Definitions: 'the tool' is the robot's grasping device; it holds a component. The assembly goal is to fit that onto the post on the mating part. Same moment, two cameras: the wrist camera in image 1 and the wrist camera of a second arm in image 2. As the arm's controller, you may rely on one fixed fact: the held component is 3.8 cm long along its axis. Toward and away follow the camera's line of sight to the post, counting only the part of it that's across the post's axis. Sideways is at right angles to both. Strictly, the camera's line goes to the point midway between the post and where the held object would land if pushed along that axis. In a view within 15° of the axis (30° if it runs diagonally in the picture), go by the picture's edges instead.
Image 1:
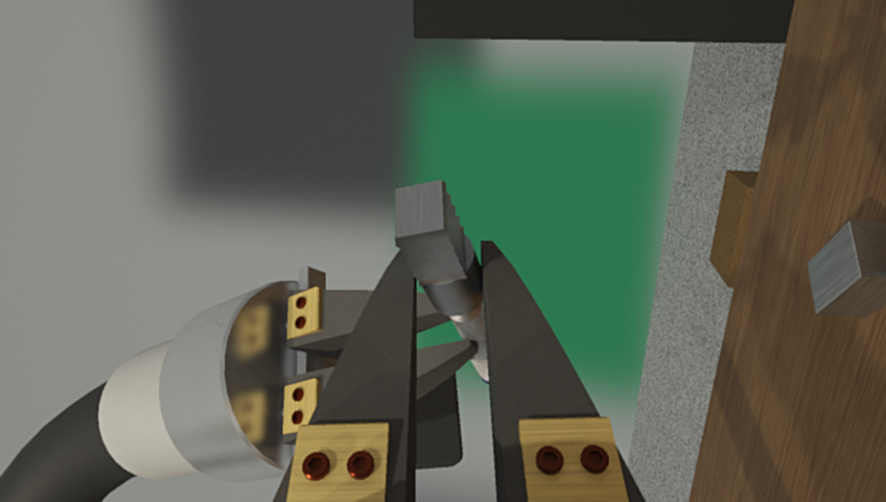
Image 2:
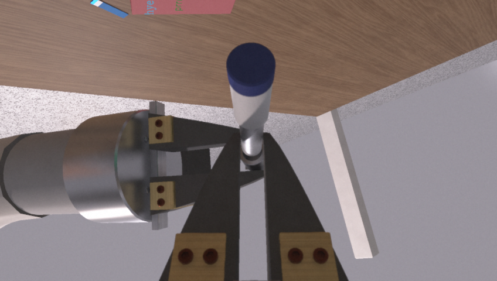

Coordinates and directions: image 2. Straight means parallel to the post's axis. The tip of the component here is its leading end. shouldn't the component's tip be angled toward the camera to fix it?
yes
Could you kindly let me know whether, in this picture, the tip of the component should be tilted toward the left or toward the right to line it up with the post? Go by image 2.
The tip should be tilted toward the right.
